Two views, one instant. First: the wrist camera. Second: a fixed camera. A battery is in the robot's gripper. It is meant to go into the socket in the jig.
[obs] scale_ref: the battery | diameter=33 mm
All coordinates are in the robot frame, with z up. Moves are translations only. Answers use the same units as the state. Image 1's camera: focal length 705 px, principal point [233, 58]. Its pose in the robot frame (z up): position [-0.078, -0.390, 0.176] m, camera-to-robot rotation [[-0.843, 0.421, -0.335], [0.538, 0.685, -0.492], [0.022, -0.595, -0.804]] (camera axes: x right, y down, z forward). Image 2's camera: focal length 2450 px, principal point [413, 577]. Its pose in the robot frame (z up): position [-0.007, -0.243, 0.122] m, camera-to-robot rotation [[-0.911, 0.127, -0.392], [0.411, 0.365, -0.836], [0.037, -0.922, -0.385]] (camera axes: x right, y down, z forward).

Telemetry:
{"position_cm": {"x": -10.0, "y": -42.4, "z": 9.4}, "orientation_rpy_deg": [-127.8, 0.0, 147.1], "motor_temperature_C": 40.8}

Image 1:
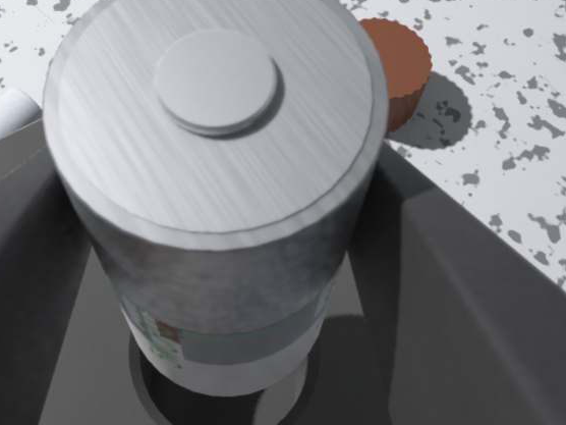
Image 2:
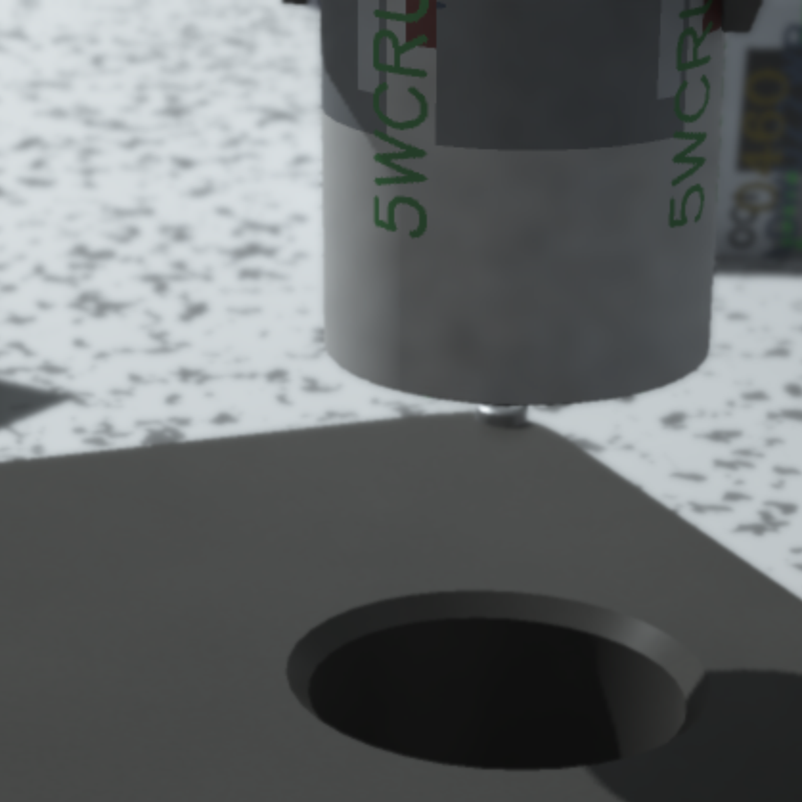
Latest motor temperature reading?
40.8 C
